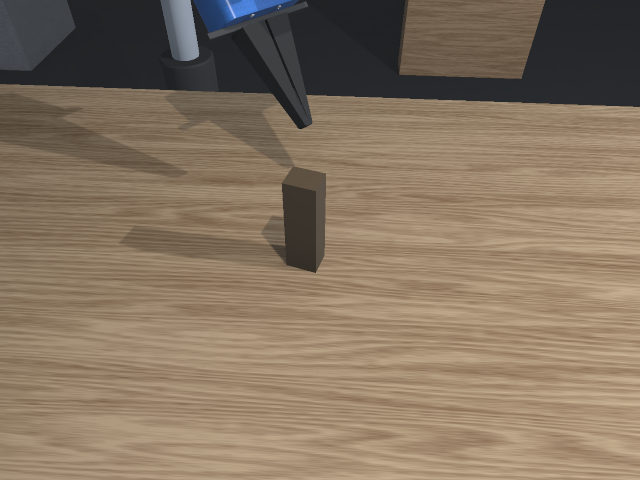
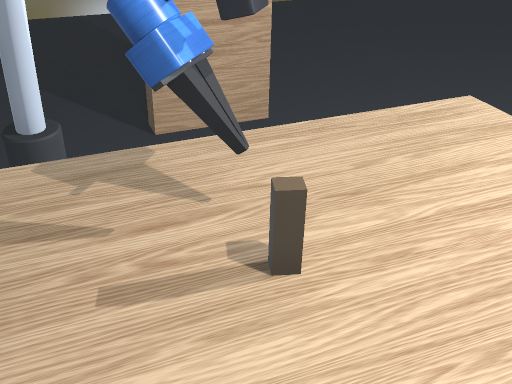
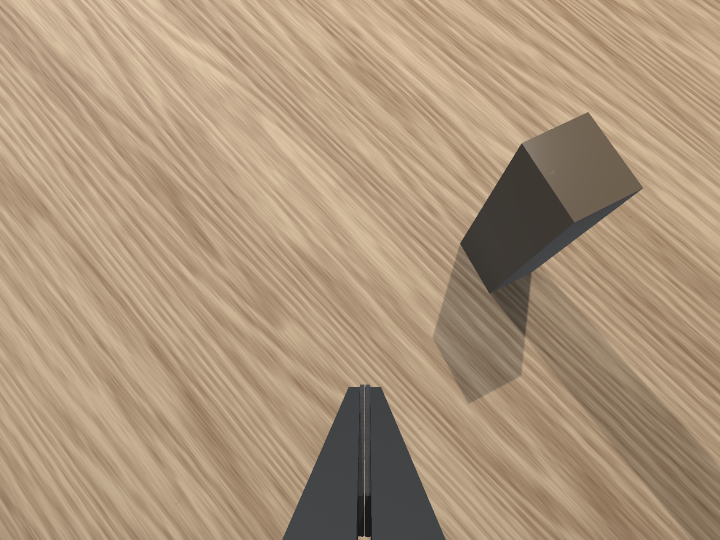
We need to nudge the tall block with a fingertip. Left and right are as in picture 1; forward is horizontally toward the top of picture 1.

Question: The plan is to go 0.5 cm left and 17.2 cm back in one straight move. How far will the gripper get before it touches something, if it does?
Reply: About 8.5 cm
